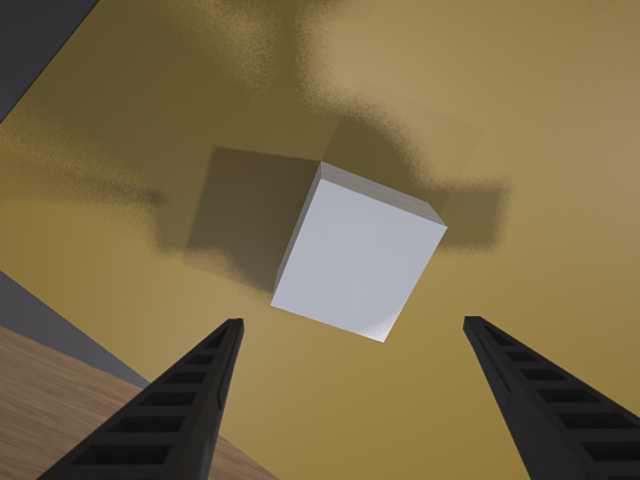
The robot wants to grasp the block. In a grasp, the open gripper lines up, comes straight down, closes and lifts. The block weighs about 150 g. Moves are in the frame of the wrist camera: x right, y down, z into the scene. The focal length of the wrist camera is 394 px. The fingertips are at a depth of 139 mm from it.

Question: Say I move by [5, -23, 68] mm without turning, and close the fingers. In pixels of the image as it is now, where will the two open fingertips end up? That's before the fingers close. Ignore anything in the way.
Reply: [277, 254] and [425, 252]

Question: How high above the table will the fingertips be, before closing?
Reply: 20 mm

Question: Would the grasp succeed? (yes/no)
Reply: yes

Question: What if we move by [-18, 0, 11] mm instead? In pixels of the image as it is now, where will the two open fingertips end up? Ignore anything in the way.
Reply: [202, 318] and [406, 316]

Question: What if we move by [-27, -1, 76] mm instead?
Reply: [222, 293] and [363, 291]
